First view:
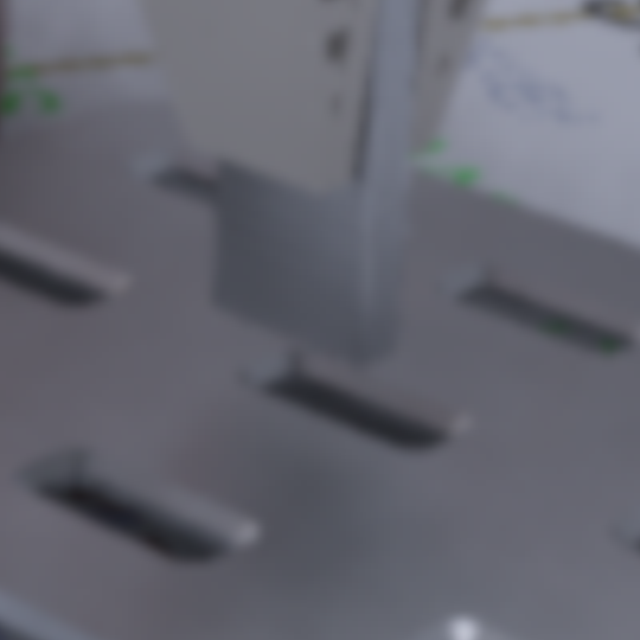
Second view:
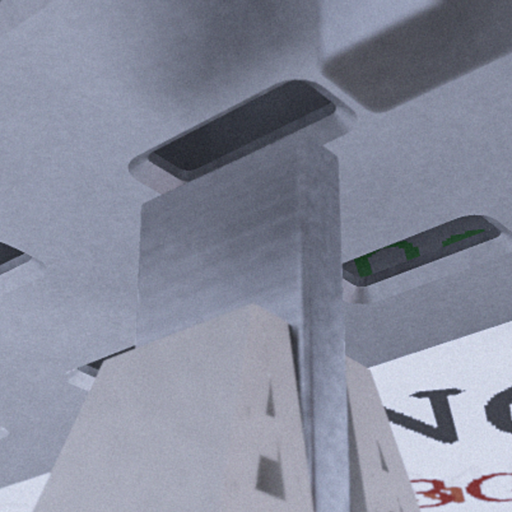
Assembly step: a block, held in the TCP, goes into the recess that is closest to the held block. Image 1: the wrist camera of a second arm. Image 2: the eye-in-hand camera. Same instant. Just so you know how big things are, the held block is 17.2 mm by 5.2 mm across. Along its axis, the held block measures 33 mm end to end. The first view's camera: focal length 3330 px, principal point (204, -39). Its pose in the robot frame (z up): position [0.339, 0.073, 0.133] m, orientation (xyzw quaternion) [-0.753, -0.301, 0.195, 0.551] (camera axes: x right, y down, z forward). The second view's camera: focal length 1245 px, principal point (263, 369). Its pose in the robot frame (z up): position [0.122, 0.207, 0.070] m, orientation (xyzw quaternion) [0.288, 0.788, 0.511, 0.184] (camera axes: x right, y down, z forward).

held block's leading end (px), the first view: (303, 328)
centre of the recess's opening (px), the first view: (353, 399)
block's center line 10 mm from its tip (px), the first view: (308, 218)
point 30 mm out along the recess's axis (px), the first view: (372, 67)
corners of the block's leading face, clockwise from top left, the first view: (207, 305), (248, 288), (401, 351), (360, 370)
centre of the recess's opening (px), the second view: (239, 145)
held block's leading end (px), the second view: (236, 182)
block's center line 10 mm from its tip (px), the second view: (236, 292)
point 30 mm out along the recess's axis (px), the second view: (238, 475)
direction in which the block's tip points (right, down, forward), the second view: [0.00, -0.91, 0.41]
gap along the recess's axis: 6.7 mm
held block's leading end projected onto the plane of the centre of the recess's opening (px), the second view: (237, 113)
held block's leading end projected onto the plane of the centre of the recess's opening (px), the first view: (299, 401)
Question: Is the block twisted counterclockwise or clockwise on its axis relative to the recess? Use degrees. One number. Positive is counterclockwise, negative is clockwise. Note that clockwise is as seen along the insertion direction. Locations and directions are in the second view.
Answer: -1
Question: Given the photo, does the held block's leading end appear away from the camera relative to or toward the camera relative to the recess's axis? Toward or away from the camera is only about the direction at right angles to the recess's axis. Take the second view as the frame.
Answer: toward
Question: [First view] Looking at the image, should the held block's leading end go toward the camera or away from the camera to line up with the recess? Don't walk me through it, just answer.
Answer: away
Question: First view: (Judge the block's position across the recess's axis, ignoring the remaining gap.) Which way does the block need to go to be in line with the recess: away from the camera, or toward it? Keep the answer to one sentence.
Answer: It needs to go away from the camera.
